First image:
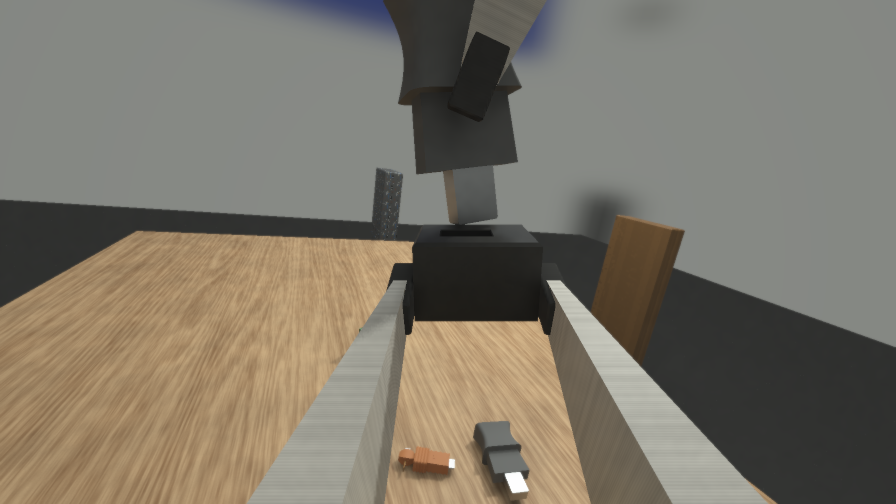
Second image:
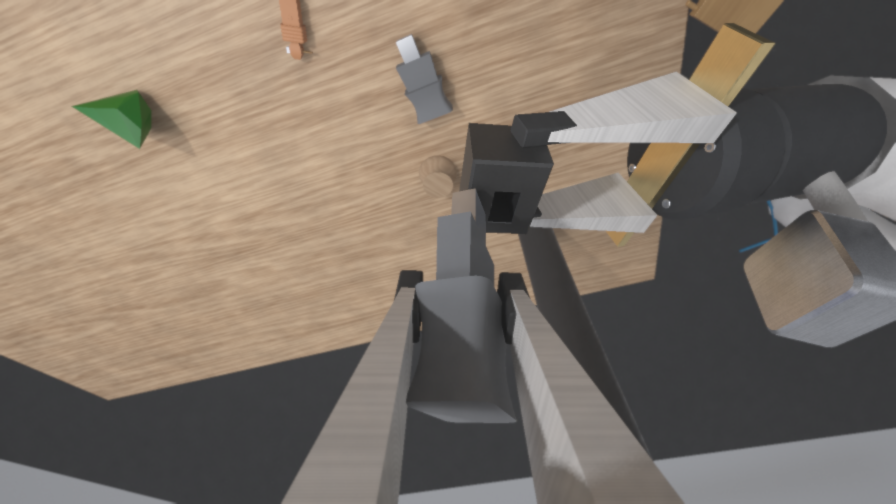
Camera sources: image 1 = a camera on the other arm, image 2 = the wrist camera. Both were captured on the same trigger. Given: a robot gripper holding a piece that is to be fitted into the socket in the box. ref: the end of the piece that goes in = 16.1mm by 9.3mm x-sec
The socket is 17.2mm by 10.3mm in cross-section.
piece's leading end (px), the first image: (473, 221)
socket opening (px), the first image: (466, 232)
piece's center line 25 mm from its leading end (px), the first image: (466, 153)
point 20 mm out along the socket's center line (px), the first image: (466, 172)
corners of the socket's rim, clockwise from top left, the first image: (441, 229), (489, 229), (493, 236), (440, 236)
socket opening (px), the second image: (503, 208)
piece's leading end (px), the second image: (469, 203)
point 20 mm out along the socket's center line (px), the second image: (510, 245)
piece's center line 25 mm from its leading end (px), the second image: (468, 255)
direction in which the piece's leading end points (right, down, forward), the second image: [0.04, -0.84, 0.54]
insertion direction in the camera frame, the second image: [-0.04, -0.77, 0.63]
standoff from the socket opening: 1.3 mm
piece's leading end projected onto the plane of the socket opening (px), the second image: (469, 200)
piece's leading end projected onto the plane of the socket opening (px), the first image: (473, 224)

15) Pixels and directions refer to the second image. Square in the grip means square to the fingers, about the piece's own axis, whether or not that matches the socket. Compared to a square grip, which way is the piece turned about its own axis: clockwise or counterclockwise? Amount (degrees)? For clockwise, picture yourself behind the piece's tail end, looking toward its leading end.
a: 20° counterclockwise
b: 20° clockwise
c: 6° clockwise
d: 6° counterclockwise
a

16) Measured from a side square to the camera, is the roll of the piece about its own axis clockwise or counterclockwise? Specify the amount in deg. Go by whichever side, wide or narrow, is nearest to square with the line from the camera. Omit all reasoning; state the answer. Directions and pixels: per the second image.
16° counterclockwise

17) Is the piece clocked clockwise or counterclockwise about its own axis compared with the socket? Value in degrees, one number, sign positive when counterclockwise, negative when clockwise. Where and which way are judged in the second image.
+23

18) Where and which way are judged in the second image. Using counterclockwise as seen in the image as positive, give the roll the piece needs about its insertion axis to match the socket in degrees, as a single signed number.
-23

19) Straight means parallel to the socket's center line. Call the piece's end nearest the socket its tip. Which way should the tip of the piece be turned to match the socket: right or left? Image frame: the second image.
Left

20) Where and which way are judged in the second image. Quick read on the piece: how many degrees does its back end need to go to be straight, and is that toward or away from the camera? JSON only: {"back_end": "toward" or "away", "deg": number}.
{"back_end": "toward", "deg": 6}

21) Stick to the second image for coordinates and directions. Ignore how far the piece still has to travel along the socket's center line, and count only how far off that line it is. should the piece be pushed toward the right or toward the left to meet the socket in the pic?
toward the right

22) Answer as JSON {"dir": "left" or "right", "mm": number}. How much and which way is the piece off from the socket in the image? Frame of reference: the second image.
{"dir": "left", "mm": 13.4}

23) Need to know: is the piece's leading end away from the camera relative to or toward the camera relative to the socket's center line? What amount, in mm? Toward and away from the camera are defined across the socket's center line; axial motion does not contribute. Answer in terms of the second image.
7.1 mm toward

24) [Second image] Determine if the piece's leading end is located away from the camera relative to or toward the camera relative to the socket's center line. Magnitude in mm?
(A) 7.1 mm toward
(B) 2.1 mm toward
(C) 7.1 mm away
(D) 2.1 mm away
A
